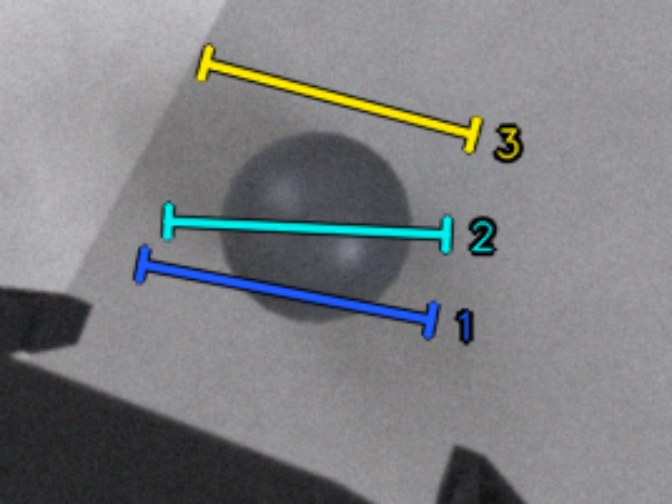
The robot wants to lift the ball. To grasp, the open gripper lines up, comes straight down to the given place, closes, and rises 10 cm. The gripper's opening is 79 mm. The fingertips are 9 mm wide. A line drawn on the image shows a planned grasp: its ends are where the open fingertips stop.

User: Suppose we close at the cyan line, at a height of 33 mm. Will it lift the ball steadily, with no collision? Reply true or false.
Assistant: true
